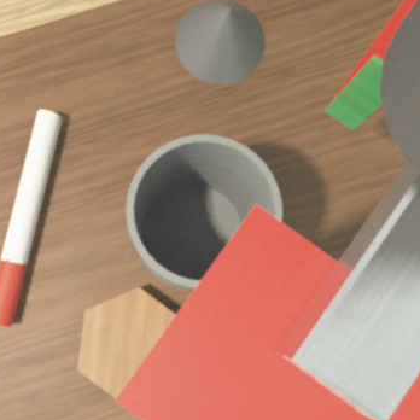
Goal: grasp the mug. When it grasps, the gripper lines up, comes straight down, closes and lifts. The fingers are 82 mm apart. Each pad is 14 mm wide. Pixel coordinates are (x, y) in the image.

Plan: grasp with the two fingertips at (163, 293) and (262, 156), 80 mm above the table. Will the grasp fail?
No
